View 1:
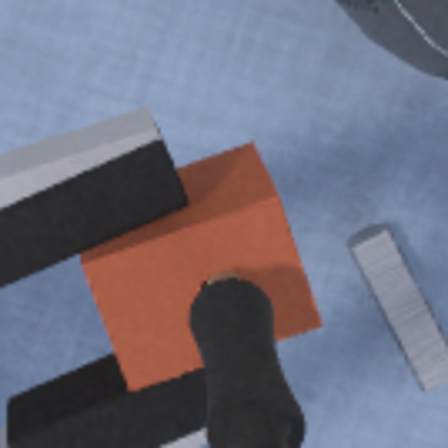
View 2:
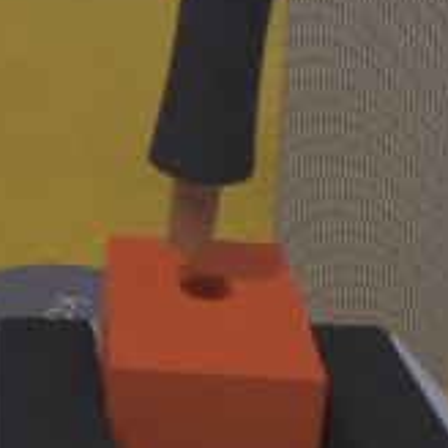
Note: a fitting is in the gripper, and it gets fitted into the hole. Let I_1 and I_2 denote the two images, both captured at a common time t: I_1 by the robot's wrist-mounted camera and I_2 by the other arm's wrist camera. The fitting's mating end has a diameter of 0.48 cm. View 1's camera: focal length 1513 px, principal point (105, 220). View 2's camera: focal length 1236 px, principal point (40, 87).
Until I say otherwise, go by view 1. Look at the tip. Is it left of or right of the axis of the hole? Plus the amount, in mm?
Right, 1 mm
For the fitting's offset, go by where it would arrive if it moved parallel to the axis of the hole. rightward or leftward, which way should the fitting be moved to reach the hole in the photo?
leftward
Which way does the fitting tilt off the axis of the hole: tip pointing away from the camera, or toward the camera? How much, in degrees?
Toward, 3°
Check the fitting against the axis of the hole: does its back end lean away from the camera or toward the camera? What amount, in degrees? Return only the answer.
Away, 3°
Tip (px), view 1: (224, 287)
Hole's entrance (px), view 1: (220, 294)
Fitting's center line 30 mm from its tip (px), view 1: (248, 397)
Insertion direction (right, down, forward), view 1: [-0.03, -0.30, 0.95]
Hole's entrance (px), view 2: (207, 286)
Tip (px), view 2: (188, 244)
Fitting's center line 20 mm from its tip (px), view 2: (217, 56)
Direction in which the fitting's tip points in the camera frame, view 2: [-0.09, 0.93, 0.35]
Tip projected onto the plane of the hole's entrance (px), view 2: (184, 281)
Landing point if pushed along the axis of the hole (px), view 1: (221, 277)
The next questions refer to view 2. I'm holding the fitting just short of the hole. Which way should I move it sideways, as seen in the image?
Right.
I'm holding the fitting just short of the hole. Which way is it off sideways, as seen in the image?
Left.
